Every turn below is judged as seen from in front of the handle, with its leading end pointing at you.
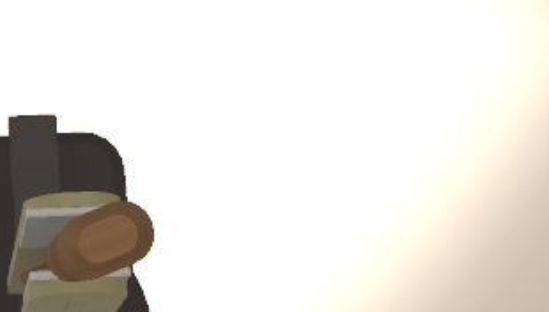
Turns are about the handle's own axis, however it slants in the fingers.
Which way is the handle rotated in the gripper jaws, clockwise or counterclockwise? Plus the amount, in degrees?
Counterclockwise, 18.7°
